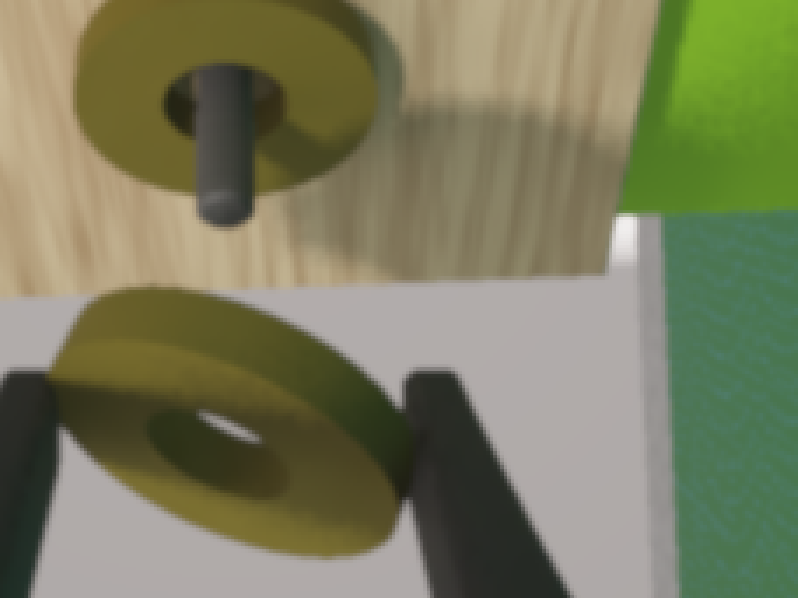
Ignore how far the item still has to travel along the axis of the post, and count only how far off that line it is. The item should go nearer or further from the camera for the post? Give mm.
Further, 6.4 mm.

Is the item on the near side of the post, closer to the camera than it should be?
Yes

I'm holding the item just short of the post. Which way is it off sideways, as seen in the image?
Right.

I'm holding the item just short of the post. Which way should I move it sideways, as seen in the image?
Left.

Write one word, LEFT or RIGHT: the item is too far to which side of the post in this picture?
RIGHT

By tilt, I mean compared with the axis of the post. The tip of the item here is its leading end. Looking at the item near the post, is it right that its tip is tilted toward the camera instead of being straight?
Yes

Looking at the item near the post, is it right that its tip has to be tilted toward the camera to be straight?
No

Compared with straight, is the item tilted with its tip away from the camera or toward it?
It's tilted with its tip toward the camera.

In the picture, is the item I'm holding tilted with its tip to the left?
No

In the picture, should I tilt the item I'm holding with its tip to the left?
Yes

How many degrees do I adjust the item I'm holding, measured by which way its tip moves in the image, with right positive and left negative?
-21.9°
